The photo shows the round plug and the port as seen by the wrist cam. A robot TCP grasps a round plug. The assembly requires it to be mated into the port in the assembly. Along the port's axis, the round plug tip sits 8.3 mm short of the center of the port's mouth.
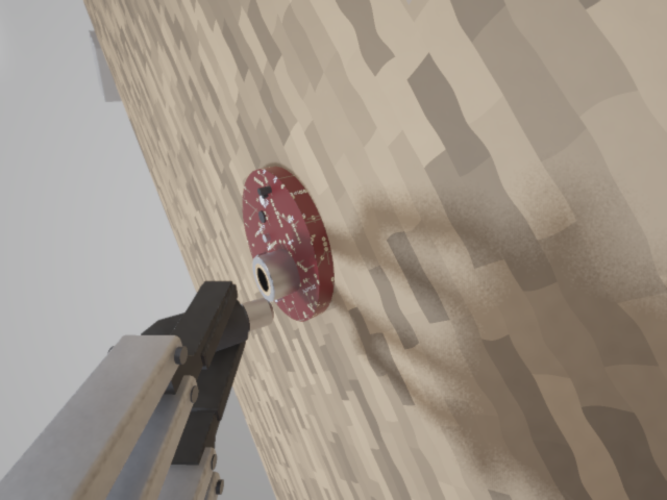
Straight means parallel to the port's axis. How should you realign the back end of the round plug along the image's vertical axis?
Tilt it down
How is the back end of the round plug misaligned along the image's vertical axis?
Tilted up
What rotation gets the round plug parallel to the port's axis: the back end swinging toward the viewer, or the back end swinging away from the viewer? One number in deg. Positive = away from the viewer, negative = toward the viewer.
1
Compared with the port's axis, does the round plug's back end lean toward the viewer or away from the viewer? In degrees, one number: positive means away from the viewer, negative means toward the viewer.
-1
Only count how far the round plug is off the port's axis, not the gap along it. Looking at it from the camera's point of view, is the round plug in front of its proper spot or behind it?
front
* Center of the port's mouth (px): [262, 279]
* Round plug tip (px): [269, 309]
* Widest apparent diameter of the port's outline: 26 px
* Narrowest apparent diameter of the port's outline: 9 px
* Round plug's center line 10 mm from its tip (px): [249, 316]
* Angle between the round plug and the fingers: 55°
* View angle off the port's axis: 71°
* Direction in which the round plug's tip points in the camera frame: [0.83, -0.21, 0.52]
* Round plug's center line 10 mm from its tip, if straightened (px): [249, 318]
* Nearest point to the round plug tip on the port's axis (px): [247, 285]
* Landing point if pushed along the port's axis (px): [285, 303]
